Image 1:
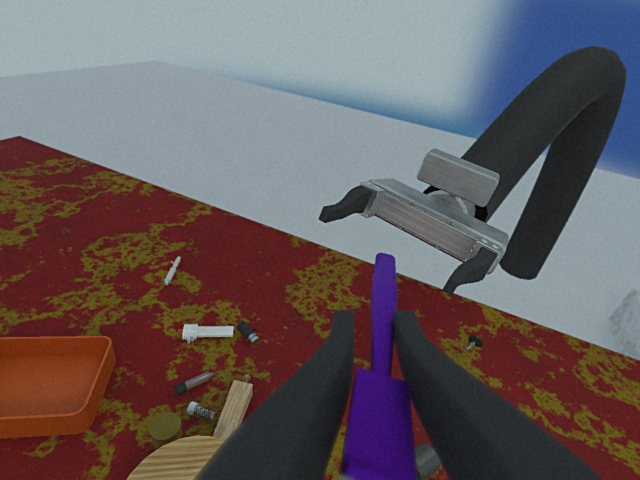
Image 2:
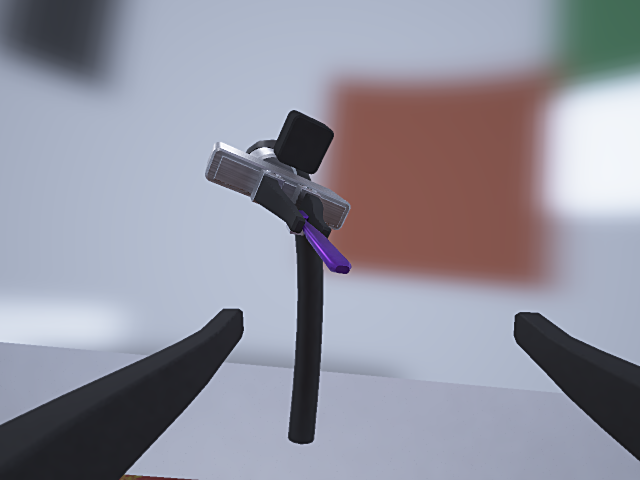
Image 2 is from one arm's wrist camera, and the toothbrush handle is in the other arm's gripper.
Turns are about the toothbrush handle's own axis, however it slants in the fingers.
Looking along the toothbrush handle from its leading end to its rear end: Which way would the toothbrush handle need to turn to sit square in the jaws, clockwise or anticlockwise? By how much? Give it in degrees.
13.3° clockwise

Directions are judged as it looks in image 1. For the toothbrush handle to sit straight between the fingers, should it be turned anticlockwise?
Yes

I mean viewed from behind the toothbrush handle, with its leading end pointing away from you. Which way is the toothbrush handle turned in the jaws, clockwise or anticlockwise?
Clockwise

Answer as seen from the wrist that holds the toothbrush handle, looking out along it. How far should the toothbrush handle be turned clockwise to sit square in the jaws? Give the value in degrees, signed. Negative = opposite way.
-13.3
